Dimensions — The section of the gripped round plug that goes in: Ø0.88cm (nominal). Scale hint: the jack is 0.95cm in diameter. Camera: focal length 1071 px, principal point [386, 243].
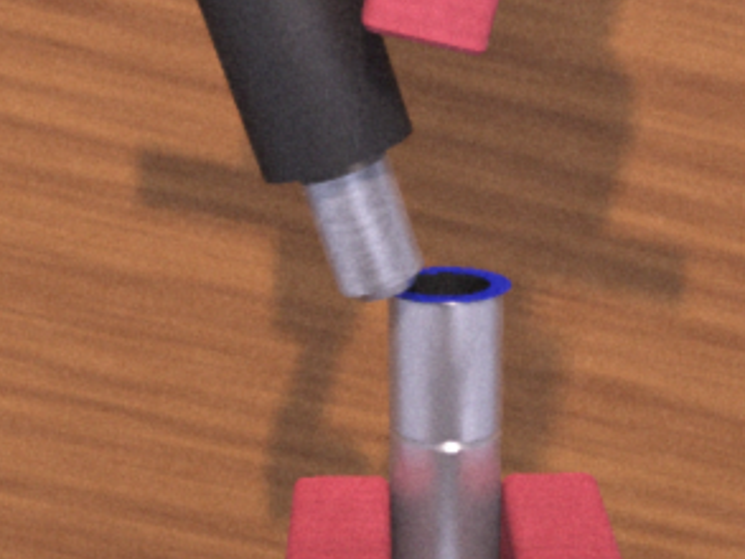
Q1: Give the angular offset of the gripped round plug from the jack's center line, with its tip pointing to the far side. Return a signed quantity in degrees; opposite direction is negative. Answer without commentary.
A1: +4

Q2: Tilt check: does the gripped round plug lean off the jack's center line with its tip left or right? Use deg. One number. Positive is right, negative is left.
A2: +17

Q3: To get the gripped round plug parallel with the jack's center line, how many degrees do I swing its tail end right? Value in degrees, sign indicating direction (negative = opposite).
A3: +17

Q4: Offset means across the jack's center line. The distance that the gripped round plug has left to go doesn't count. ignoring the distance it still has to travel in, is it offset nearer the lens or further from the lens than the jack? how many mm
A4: nearer the lens, 6 mm

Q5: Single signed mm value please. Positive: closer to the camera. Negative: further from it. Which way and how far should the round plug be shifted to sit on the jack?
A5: -6

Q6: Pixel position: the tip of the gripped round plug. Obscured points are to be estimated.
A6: [385, 288]

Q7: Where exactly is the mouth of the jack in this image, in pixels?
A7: [445, 284]

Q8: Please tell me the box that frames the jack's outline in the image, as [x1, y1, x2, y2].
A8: [399, 272, 491, 296]

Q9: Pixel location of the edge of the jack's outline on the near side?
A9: [446, 296]

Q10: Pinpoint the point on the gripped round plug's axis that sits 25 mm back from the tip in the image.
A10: [298, 40]

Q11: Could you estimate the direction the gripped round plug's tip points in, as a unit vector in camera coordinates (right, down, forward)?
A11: [0.31, 0.91, 0.28]

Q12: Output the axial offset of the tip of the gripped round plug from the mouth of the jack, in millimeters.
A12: 1 mm

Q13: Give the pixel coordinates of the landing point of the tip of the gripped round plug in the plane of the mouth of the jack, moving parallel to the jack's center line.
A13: [385, 302]

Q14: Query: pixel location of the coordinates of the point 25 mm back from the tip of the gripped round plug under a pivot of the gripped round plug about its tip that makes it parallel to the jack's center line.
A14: [381, 25]
